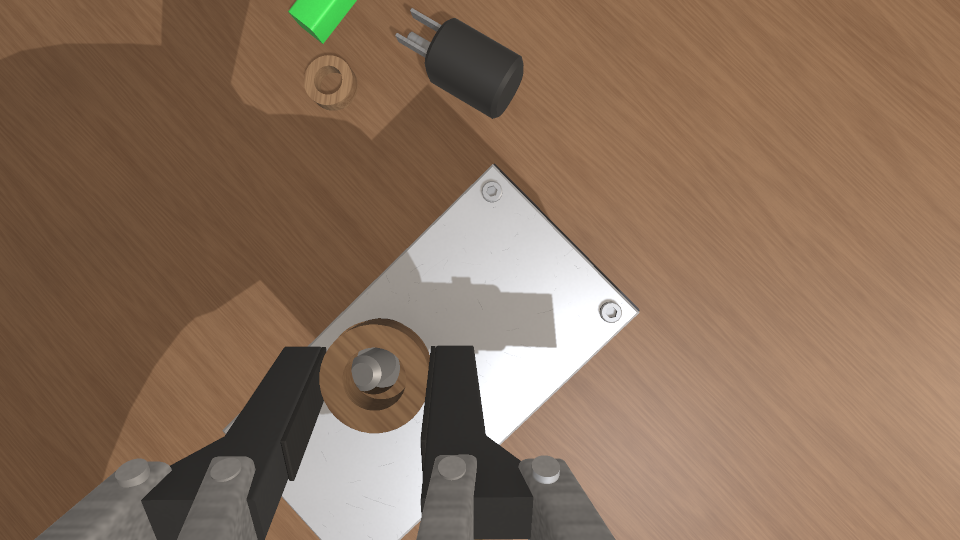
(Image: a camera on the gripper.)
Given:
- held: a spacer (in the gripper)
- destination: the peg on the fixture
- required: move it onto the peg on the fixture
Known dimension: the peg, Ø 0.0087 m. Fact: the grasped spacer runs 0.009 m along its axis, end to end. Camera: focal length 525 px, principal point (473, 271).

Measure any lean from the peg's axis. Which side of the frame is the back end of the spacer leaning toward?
Right
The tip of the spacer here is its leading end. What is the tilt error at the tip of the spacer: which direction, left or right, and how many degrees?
Left, 5°
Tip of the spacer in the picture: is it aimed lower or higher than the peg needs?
higher
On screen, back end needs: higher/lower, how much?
Higher, 3°
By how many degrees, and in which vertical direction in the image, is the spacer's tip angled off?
3° up
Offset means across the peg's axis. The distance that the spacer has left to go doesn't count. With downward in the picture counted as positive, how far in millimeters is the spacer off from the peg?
-1.4 mm
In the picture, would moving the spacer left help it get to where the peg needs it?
Yes
